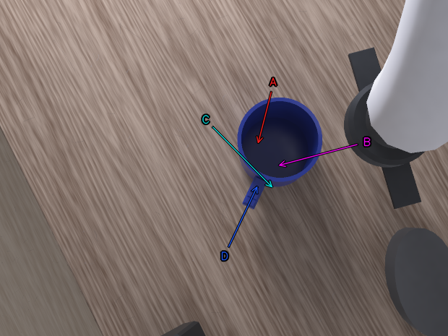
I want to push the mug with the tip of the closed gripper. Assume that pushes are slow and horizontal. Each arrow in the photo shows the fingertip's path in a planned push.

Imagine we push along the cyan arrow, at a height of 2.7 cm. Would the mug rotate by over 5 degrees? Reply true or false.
true
